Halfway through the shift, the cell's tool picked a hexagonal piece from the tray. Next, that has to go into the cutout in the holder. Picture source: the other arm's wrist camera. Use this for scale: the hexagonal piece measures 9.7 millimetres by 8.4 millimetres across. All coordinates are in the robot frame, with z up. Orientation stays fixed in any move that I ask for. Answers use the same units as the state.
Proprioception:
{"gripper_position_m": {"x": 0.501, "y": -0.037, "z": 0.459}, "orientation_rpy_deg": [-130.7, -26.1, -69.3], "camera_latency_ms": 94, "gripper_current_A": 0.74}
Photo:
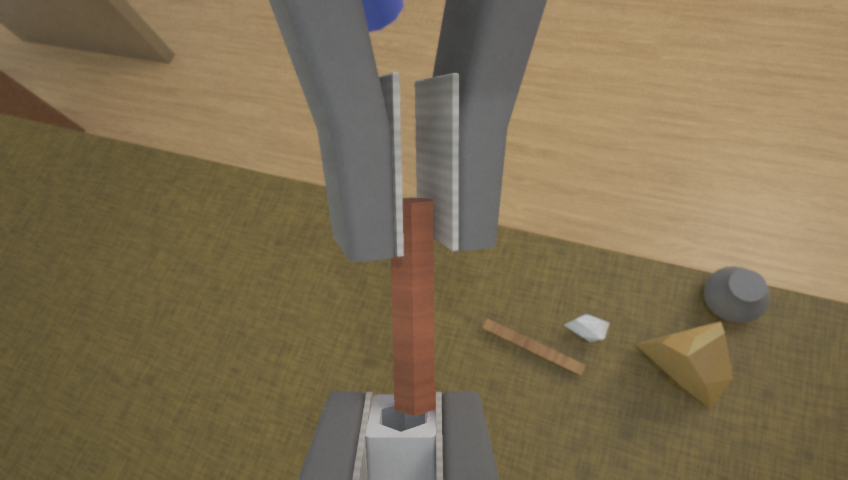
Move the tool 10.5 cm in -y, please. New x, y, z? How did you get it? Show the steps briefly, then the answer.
Now at {"x": 0.501, "y": -0.037, "z": 0.459}
Move by {"x": 0.000, "y": -0.105, "z": 0.000}
x: 0.501 + 0.000 = 0.501
y: -0.037 - 0.105 = -0.142
z: 0.459 + 0.000 = 0.459
So: {"x": 0.501, "y": -0.142, "z": 0.459}
